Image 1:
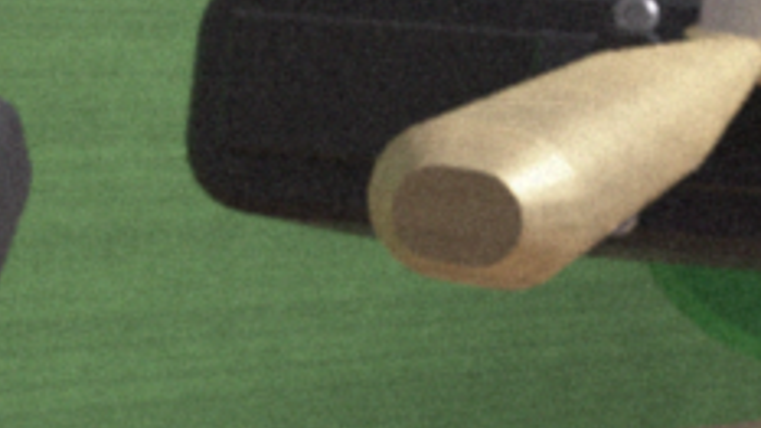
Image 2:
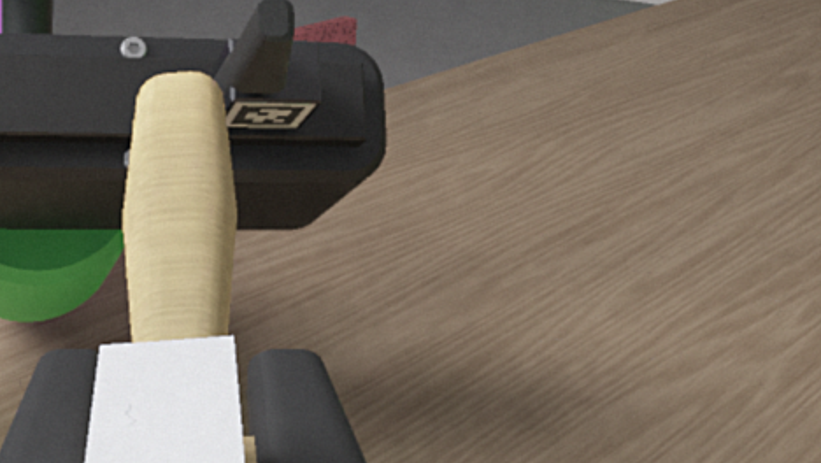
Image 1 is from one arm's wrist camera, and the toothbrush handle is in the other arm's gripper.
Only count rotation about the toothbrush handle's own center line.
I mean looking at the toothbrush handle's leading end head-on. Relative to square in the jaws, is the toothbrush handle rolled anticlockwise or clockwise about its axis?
Clockwise
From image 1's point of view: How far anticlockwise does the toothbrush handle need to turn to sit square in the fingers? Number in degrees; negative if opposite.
5
